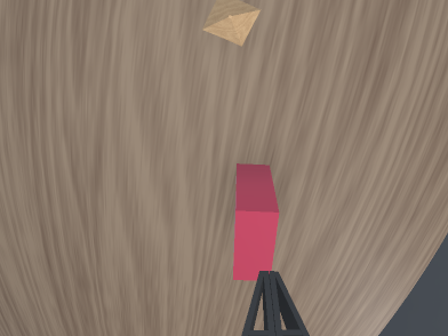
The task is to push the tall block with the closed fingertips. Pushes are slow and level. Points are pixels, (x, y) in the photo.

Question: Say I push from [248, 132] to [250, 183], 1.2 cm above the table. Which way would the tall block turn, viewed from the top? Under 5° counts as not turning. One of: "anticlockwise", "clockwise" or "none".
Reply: none
